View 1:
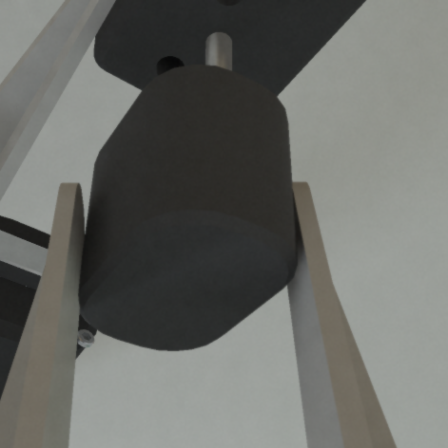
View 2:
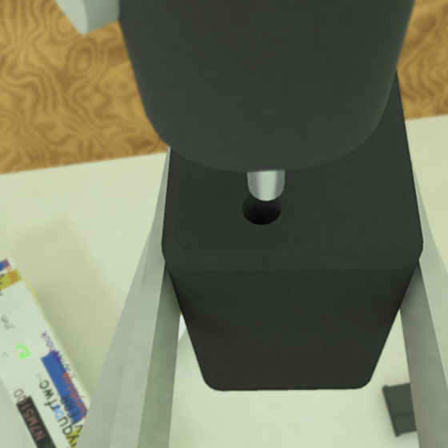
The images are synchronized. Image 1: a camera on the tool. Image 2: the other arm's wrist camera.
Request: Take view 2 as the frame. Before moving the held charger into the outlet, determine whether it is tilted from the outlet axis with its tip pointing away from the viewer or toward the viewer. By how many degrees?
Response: 6° away

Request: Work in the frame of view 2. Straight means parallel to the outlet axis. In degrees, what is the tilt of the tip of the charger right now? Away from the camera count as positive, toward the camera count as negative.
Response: +6°

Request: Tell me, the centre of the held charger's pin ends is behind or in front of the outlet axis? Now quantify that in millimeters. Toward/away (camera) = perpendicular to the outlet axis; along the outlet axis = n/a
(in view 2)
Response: 3.3 mm in front

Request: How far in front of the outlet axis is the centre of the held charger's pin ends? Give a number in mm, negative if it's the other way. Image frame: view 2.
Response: +3.3

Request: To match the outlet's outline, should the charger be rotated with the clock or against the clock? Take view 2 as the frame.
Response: with

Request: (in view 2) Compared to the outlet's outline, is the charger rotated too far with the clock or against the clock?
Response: against

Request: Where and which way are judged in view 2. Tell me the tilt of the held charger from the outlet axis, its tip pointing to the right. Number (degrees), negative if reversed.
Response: -1

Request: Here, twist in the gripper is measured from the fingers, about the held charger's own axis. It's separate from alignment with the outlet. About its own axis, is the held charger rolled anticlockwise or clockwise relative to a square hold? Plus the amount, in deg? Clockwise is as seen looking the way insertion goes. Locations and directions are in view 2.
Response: 29° clockwise
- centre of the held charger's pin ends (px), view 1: [190, 78]
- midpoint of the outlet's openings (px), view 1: [198, 31]
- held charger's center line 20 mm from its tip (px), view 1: [186, 162]
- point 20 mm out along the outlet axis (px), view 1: [201, 99]
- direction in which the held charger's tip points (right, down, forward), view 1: [0.03, -0.82, 0.57]
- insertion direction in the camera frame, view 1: [-0.01, -0.77, 0.64]
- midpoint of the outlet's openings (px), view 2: [261, 153]
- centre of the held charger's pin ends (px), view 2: [261, 122]
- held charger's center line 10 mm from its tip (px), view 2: [260, 71]
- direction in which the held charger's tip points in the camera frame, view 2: [-0.02, 0.43, 0.90]
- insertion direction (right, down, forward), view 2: [0.00, 0.52, 0.85]
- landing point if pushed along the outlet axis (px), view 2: [262, 171]
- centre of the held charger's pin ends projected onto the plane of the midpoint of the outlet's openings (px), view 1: [189, 45]

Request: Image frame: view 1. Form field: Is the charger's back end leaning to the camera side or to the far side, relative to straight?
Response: The back end leans 5° to the far side.
